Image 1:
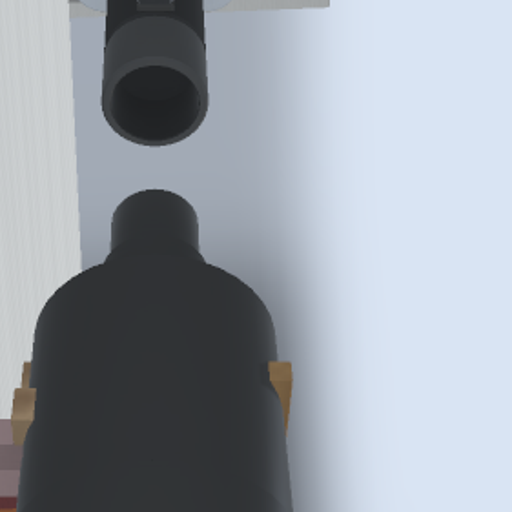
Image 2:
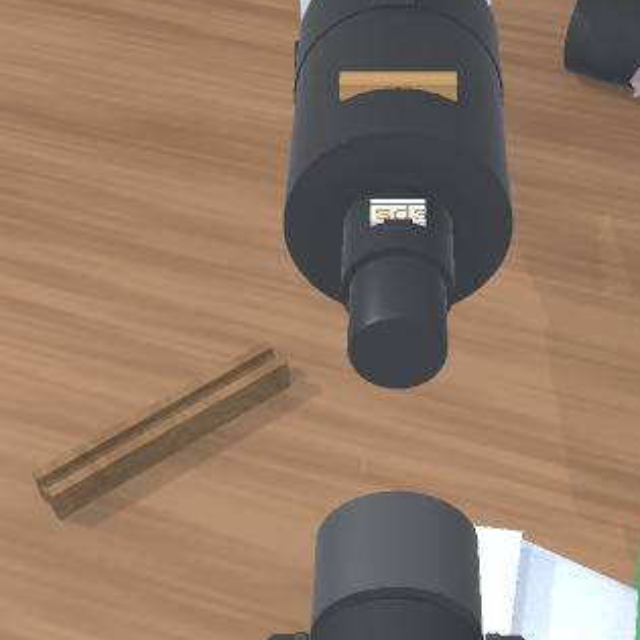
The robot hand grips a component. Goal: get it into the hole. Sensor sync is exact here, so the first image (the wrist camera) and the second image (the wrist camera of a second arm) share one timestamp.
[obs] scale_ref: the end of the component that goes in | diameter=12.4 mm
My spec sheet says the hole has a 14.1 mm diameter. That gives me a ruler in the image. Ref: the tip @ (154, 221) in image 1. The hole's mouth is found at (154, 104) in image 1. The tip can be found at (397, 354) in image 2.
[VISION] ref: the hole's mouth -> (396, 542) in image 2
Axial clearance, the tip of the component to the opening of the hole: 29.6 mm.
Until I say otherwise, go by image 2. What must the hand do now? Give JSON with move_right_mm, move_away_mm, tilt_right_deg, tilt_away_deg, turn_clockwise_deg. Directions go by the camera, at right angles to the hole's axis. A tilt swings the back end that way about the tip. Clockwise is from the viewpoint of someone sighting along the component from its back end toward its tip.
{"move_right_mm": 0.0, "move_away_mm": 0.0, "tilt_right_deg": 0, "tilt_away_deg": 0, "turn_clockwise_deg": 0}
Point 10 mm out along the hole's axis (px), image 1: (154, 140)
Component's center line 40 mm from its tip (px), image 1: (154, 434)
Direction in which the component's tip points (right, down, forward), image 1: [0.00, -0.69, 0.73]
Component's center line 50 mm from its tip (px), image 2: (398, 126)
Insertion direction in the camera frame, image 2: [-0.01, 0.70, -0.72]
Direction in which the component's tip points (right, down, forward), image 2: [-0.01, 0.70, -0.72]
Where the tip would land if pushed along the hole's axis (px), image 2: (396, 542)
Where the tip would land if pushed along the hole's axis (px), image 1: (154, 104)

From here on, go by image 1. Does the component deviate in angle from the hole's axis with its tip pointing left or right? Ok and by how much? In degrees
0 degrees
